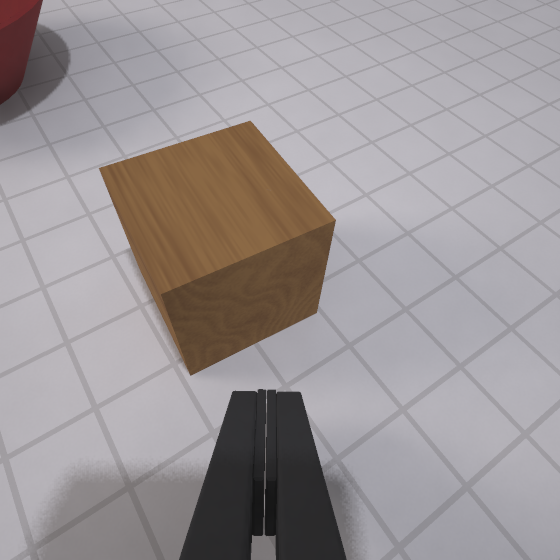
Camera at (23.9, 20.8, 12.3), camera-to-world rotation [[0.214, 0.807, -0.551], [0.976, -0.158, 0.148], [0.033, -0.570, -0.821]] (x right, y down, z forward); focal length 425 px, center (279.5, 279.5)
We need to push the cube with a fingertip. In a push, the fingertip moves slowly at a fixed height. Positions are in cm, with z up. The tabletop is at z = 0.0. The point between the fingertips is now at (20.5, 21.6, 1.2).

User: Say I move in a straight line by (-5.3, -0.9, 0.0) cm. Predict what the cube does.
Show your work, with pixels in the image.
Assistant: The push goes from (266, 412) to (207, 259).
In the image, it goes mostly up.
The center of mass is at (220, 248). Projected to the push's height, it's at (223, 269).
The push's line passes left of the center of mass.
Pushing up, left of the center of mass, turns it clockwise.
Answer: It slides, and turns clockwise by about 35° (seen from above).

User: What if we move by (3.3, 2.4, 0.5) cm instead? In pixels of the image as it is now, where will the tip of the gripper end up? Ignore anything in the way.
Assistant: (404, 530)

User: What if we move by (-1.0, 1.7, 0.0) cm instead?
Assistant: (320, 363)
